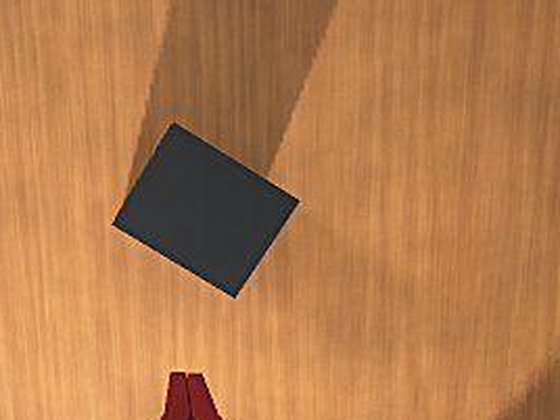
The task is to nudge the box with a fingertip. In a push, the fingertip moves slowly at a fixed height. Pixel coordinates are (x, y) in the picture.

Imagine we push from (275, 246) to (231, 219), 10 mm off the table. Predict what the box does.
It slides along with almost no turn.
